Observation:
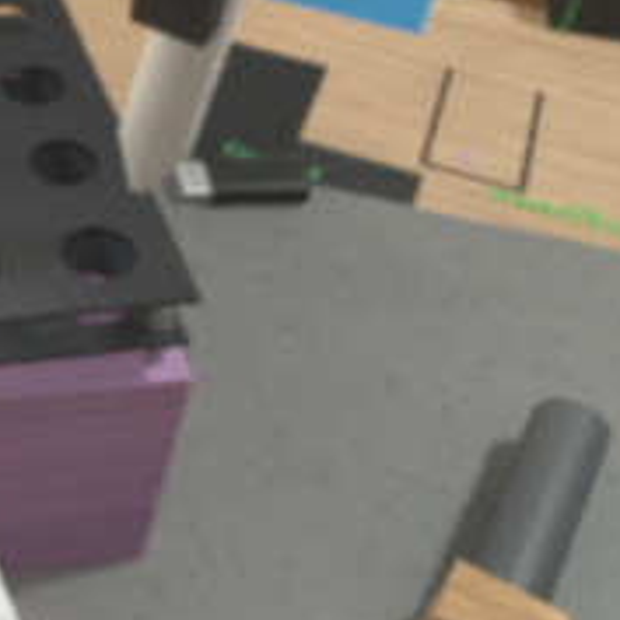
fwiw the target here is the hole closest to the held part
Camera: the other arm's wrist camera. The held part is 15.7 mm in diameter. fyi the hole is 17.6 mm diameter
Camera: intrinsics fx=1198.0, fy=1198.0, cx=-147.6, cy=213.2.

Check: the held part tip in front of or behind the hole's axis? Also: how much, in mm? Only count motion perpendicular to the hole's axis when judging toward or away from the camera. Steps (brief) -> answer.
Lower end at (138,187), hole at (98,252)
Gap along the axis ≈ 14.8 mm
Pushed straight in, it lands at (129,234)
Its miss has a component of 23.8 px away from the viewer
Scale that way ≈ 2.95 px/mm
Offset = 23.8 / 2.95 = 8.1 mm
Answer: 8.1 mm behind
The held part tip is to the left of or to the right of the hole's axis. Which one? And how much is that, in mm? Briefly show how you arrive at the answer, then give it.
Lower end at (138,187), hole at (98,252)
Gap along the axis ≈ 14.8 mm
Pushed straight in, it lands at (129,234)
Its miss has a component of 26.6 px to the right
Scale that way ≈ 4.38 px/mm
Offset = 26.6 / 4.38 = 6.1 mm
Answer: 6.1 mm right
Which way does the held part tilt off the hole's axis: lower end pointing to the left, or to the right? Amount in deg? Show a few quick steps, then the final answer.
Lower end at (138,187)
30 mm back along its center line: (175,79)
If it were straight, that would be at (159,80)
The difference has a component of 15.4 px to the right
At about 4.89 px/mm, that's 15.4 / 4.89 = 3.1 mm
Its upper end leans asin(3.1 / 30) = 6° that way, so its lower end points to the left
Answer: 6° left
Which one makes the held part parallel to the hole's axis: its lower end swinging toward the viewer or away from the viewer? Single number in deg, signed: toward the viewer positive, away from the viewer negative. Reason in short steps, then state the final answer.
If it were straight, the held part would be seen about 49° from end-on
It's seen about 53° from end-on
Its upper end leans 53 - 49 = 4° away from the viewer, so its lower end points toward the viewer
Answer: -4
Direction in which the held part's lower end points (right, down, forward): [-0.10, 0.74, 0.66]
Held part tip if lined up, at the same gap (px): (106,205)
